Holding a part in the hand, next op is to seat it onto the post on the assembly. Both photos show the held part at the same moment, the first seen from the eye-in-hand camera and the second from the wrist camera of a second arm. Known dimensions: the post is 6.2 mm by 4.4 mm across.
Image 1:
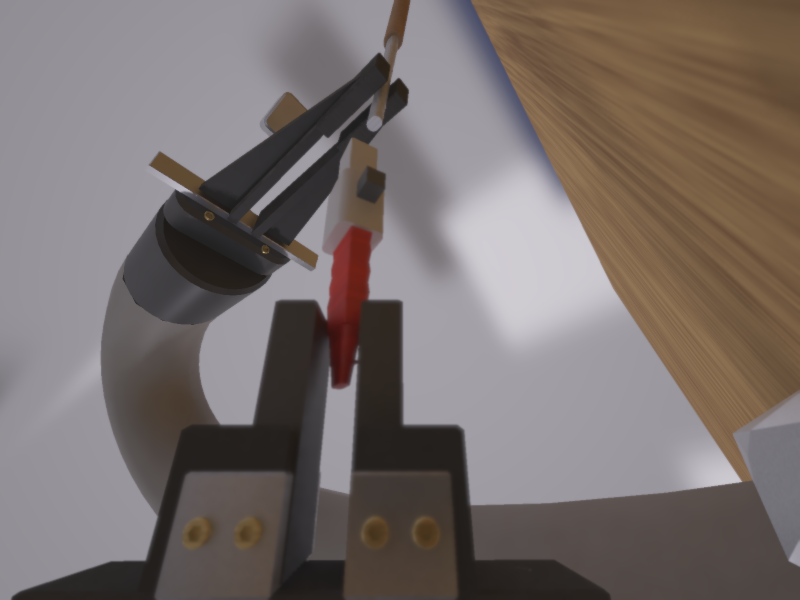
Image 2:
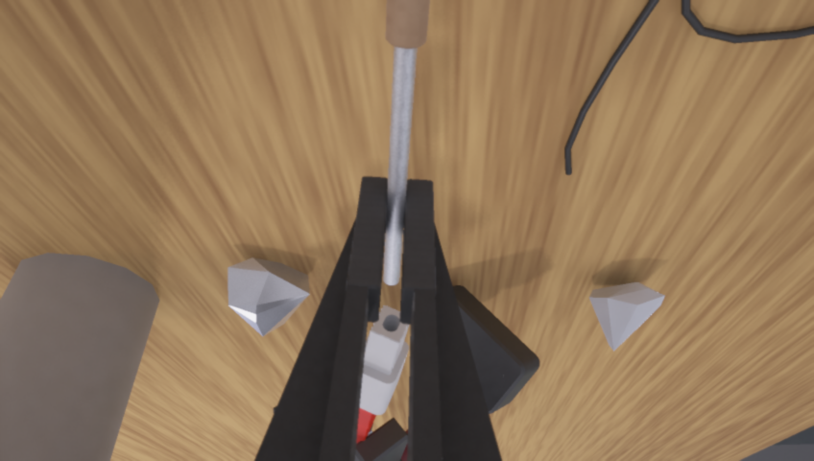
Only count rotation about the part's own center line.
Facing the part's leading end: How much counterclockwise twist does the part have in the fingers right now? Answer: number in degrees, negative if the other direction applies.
29
